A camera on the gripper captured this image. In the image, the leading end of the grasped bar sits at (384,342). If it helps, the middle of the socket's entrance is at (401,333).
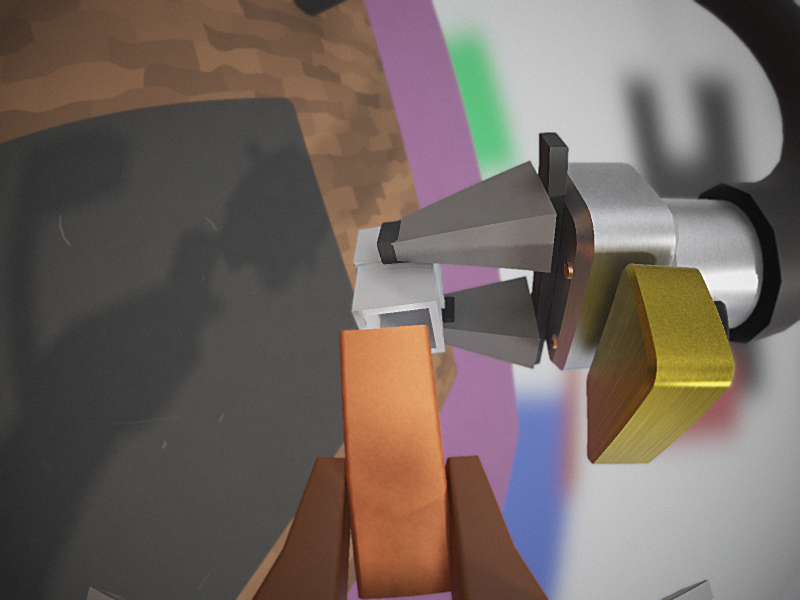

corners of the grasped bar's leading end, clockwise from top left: (338,331), (429,324), (422,351), (349,356)
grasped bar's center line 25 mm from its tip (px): (393,445)
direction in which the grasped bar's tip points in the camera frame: [-0.09, -0.90, 0.43]
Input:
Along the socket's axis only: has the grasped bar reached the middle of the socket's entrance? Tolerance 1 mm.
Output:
no
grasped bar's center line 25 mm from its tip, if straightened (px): (380,438)
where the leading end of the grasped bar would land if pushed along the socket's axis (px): (387,290)
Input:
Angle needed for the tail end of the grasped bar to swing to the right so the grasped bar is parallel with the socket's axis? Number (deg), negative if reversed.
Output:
-6
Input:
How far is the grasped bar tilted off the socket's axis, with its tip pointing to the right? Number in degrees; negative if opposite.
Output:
-6
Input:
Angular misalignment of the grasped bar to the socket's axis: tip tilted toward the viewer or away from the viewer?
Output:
toward
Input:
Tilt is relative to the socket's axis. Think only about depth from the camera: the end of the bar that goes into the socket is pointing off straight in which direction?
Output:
Toward the camera
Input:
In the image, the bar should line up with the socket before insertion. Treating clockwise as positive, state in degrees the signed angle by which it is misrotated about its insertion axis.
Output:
+11°
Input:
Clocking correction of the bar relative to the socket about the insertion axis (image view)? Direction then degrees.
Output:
CCW 11 deg
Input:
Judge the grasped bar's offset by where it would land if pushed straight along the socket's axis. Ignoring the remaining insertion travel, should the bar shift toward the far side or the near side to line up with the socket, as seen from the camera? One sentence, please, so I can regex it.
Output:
It should shift toward the far side.
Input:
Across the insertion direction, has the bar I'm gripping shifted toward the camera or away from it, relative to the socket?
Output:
It has shifted toward the camera.
